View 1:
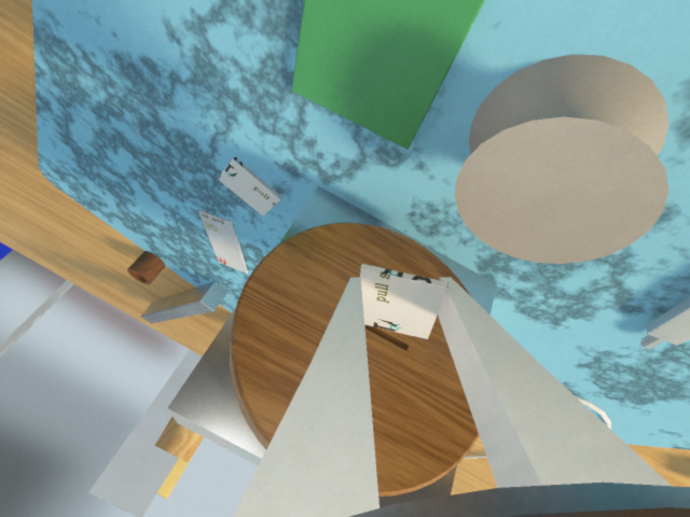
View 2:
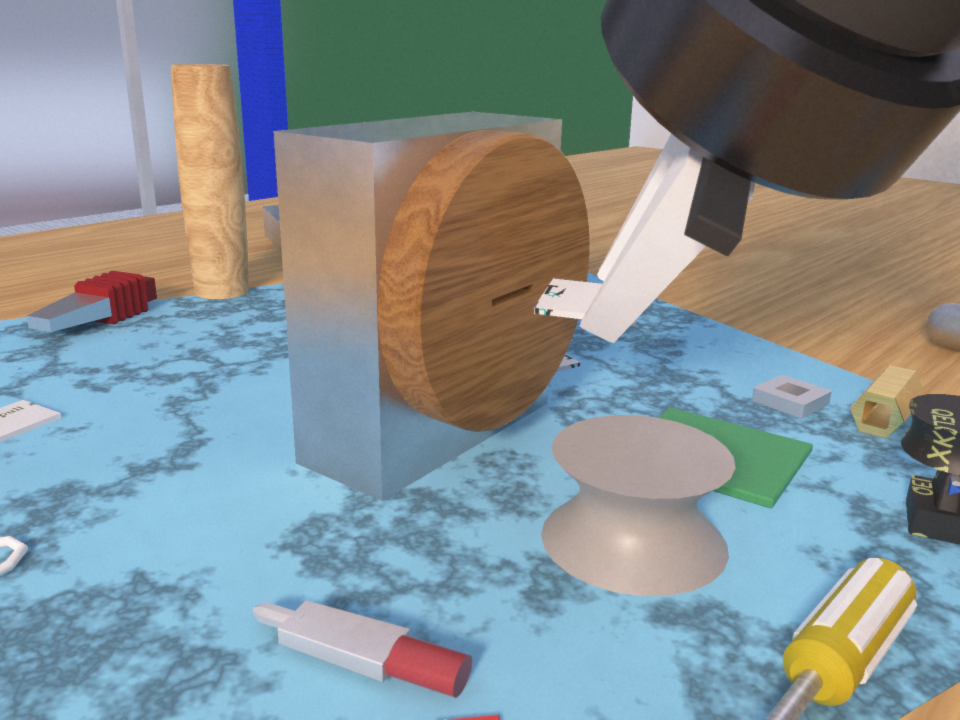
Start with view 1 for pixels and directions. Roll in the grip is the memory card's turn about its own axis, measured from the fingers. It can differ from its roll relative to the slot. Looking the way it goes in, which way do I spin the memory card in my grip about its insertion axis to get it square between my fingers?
Counterclockwise

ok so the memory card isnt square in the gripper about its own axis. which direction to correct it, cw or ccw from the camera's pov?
ccw

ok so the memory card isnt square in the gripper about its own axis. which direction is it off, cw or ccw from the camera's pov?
cw

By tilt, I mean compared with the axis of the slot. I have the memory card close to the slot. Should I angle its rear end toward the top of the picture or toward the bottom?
Bottom

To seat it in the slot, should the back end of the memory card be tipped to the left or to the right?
right

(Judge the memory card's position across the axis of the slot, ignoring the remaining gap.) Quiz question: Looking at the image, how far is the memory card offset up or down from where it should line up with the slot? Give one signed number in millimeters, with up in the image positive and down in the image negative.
-2.8 mm

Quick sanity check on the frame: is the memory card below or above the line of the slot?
Below

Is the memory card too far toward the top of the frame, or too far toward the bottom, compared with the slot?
Too far toward the bottom

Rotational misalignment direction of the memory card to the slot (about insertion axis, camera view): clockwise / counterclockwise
counterclockwise
